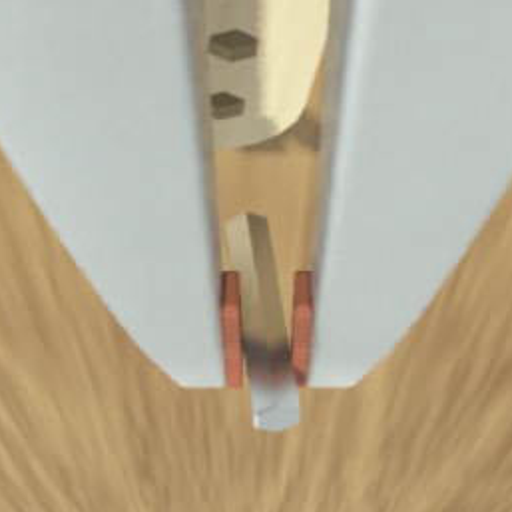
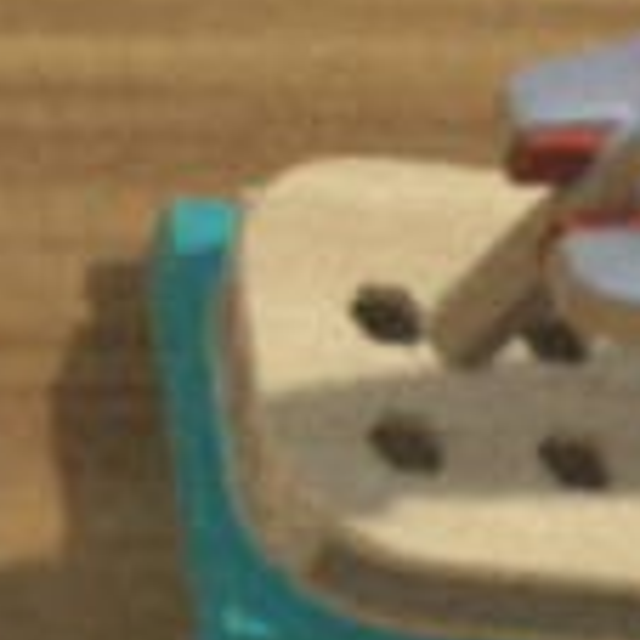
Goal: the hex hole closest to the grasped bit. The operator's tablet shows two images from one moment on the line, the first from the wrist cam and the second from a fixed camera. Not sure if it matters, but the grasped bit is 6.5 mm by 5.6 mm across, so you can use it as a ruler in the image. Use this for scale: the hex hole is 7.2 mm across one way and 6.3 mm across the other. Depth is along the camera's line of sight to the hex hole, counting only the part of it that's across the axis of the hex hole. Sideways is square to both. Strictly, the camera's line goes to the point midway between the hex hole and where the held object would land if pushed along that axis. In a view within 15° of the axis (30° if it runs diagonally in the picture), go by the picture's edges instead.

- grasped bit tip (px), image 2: (452, 341)
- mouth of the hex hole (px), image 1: (221, 106)

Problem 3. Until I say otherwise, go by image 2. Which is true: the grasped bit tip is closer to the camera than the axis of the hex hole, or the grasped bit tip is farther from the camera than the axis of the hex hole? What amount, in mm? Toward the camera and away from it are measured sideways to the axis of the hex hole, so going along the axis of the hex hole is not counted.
4.1 mm closer

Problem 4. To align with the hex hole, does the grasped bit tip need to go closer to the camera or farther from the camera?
farther
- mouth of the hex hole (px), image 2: (409, 441)
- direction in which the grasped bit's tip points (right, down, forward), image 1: [-0.13, -0.84, 0.53]
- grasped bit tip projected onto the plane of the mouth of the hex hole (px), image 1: (245, 116)
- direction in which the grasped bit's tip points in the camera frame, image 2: [-0.39, 0.58, 0.71]
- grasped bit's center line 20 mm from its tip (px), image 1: (265, 346)
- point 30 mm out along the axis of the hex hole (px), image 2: (524, 201)
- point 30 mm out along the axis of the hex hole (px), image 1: (222, 307)
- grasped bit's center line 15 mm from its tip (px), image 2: (558, 240)
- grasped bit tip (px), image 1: (246, 225)
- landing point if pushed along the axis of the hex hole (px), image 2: (389, 474)
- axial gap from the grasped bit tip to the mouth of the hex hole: 16.9 mm

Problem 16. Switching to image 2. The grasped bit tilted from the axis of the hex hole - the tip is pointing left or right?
left

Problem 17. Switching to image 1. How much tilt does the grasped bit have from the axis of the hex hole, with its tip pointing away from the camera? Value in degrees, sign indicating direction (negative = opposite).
+14

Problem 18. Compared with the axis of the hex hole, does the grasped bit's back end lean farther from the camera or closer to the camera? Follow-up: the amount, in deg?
14° closer

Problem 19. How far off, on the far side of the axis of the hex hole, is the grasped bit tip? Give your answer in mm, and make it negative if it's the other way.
+2.5

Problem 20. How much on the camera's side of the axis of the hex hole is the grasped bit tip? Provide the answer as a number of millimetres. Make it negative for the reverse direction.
-2.5
